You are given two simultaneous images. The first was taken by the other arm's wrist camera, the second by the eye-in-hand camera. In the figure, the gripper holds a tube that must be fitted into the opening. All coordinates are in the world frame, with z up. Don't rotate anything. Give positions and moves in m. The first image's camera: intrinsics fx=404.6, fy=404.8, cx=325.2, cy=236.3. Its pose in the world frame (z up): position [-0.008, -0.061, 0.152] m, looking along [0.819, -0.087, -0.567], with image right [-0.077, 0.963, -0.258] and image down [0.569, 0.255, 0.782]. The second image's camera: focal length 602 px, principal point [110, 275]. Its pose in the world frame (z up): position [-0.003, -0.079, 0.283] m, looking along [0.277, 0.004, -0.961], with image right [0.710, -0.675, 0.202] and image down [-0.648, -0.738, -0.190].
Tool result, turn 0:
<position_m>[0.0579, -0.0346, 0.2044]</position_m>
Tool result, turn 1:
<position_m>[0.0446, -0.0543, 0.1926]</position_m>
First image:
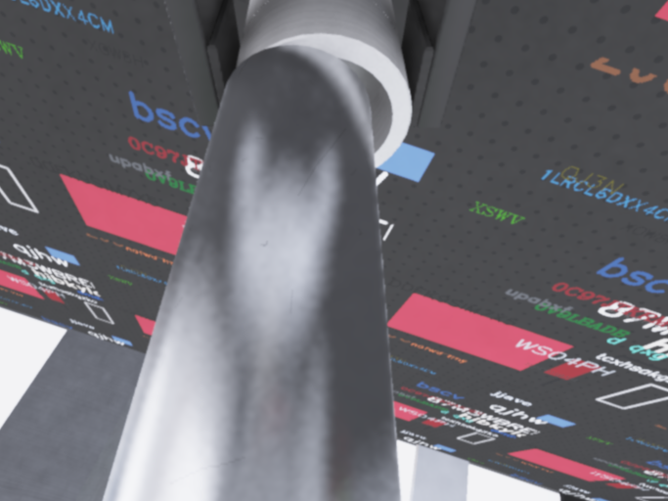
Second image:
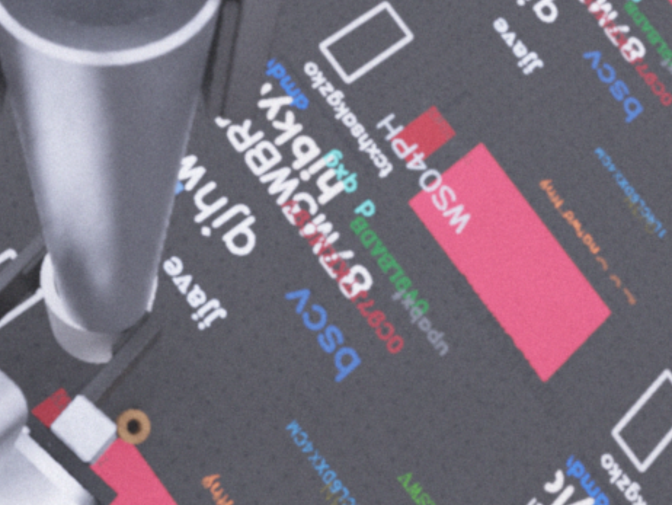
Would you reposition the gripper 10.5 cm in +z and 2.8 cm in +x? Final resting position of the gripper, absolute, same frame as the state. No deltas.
[0.0726, -0.0543, 0.2976]

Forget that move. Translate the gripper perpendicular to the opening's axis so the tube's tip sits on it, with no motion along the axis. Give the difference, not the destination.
[0.0021, 0.0050, -0.0014]

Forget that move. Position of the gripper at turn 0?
[0.0579, -0.0346, 0.2044]

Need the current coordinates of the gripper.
[0.0446, -0.0543, 0.1926]
